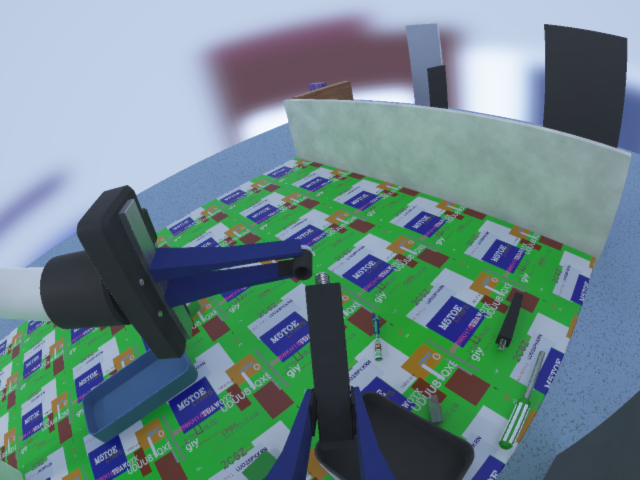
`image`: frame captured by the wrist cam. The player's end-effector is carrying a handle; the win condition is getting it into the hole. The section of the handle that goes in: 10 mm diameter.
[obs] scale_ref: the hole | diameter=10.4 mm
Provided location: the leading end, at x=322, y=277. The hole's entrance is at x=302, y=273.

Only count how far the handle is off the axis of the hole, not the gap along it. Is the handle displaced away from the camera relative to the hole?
No
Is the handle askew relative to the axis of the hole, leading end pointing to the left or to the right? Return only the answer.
left
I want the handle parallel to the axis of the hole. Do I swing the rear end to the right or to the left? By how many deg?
left, 2°
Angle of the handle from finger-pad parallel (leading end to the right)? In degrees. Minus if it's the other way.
-3
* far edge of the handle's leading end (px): x=321, y=282
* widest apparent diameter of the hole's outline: 15 px
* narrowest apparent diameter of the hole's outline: 11 px
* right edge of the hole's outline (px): x=309, y=273
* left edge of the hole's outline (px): x=295, y=272
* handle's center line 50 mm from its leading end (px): x=327, y=338
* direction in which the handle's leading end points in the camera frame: [-0.06, -0.59, 0.81]
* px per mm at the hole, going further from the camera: 1.0
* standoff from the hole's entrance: 11.0 mm
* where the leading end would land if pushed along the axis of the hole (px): x=321, y=266
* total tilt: 2°
